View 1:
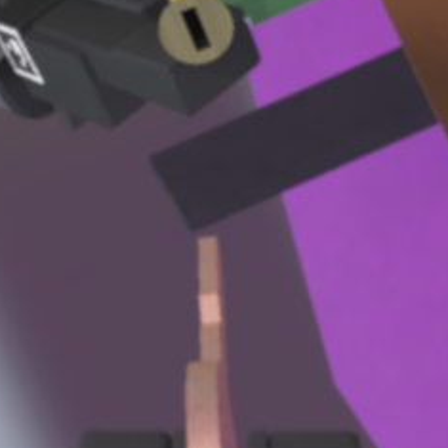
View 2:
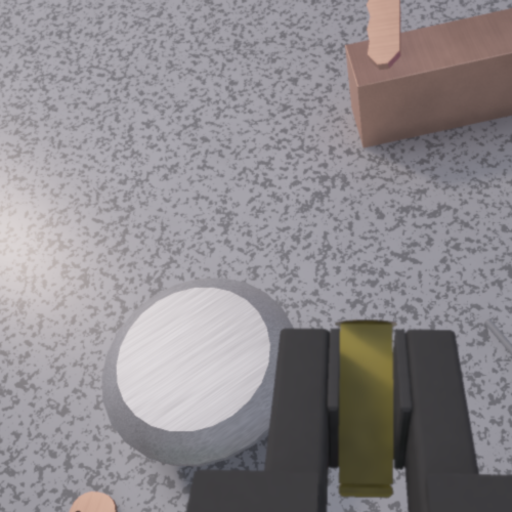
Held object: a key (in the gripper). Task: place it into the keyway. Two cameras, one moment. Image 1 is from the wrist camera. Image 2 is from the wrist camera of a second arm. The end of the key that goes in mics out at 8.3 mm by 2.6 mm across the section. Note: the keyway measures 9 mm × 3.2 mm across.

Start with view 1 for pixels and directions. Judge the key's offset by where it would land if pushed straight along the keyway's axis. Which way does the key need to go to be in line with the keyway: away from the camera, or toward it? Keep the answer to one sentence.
It needs to go toward the camera.
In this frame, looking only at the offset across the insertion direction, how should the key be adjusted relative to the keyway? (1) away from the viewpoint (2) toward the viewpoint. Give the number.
2
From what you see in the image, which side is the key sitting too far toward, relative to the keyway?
The right
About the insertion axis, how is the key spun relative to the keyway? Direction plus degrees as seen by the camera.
CW 13.2°
